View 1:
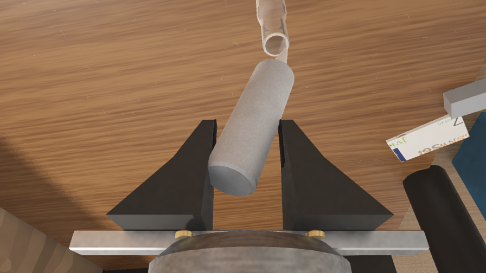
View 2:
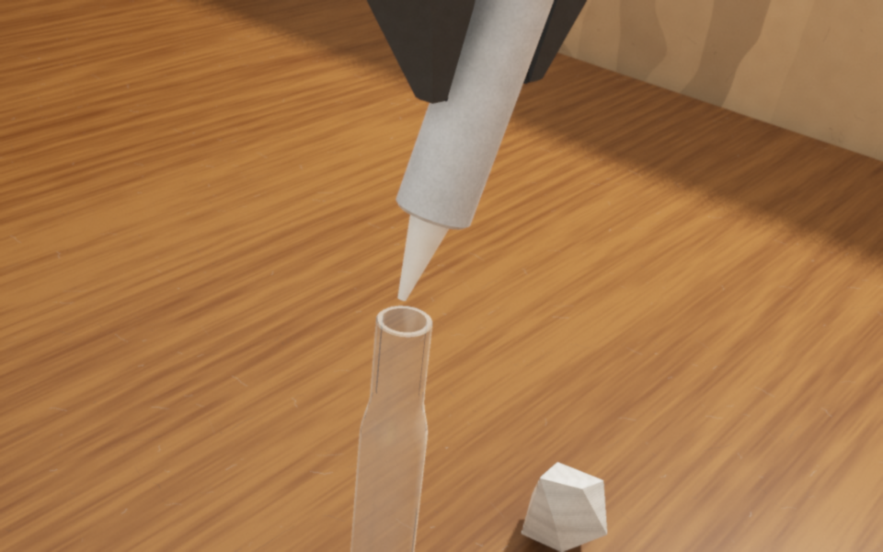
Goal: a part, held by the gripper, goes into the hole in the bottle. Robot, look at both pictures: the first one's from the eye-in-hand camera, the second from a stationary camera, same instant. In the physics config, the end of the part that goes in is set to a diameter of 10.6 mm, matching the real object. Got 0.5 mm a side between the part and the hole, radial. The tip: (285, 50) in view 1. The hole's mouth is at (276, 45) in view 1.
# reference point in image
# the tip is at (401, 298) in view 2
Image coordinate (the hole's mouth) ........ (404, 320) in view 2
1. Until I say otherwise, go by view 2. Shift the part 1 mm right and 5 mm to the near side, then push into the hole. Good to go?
No. That move goes the wrong way. Tilt the part's tail end 14° left and 13° to the near side, pivoting on its tip. Shift the part 1 mm right and 5 mm to the far side. Then slide it straight in.
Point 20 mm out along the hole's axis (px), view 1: (279, 67)
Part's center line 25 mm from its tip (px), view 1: (273, 78)
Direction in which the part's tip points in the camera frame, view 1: [0.32, -0.71, 0.63]
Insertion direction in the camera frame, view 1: [0.00, -0.75, 0.66]
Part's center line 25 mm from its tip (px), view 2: (435, 205)
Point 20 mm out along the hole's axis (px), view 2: (411, 251)
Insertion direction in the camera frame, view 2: [-0.10, 0.86, 0.49]
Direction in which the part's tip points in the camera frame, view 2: [-0.33, 0.90, 0.27]
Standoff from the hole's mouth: 9 mm
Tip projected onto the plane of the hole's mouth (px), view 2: (399, 329)
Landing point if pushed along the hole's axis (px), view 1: (284, 40)
